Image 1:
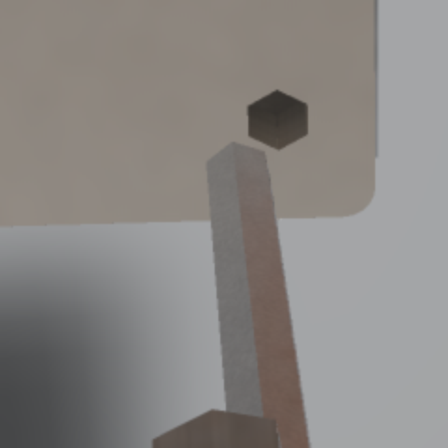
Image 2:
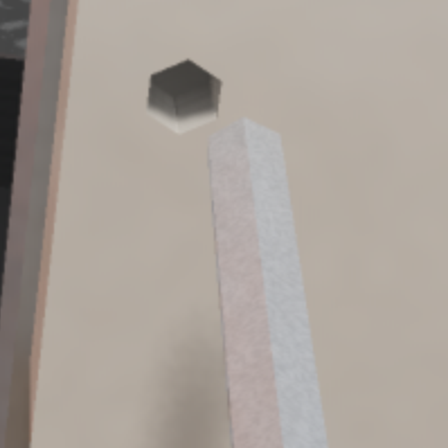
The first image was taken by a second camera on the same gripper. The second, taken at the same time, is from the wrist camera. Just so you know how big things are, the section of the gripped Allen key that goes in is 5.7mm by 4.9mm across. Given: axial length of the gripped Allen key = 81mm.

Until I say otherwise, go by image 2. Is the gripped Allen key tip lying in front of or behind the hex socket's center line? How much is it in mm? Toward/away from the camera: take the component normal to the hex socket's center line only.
1.1 mm behind

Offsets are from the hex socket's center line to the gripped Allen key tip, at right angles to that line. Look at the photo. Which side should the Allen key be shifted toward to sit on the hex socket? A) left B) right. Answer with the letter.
A

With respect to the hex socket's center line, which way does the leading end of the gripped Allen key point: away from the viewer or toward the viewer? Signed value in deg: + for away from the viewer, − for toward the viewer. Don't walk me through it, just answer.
-1

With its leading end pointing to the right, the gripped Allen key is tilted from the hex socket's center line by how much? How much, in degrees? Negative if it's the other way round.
2

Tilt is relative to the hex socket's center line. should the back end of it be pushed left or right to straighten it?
right

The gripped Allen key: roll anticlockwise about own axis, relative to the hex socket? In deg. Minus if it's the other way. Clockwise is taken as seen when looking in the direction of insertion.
8

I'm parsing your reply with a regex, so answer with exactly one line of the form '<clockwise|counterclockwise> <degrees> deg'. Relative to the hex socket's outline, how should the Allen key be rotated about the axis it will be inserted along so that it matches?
clockwise 8 deg
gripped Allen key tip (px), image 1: (238,169)
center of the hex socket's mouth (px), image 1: (277,120)
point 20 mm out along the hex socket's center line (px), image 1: (288,238)
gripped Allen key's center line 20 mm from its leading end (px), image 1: (252,292)
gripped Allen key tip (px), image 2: (244,151)
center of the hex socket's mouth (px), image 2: (183,97)
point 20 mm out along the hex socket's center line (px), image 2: (203,219)
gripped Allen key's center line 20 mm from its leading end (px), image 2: (261,299)
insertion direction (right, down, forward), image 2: [0.02, -0.35, 0.94]
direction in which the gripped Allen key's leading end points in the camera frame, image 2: [0.05, -0.38, 0.92]
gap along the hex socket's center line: 8.8 mm
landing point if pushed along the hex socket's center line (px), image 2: (233,101)
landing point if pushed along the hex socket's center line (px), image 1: (236,121)
